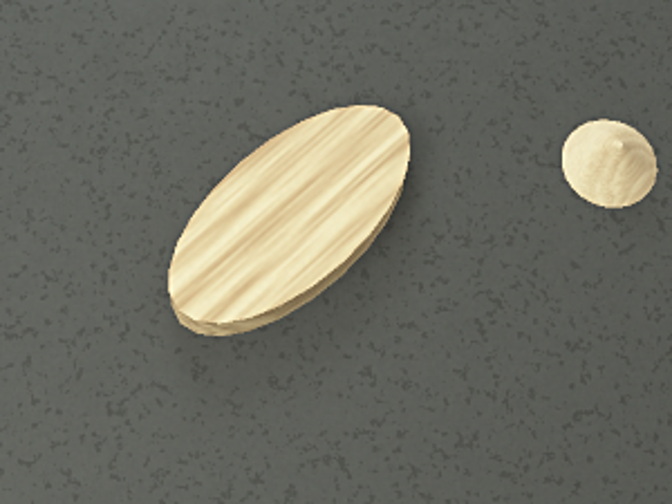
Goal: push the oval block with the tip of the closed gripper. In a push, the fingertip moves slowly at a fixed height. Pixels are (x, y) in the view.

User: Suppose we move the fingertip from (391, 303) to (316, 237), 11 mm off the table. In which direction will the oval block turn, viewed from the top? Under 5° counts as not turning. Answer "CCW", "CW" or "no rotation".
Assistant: no rotation
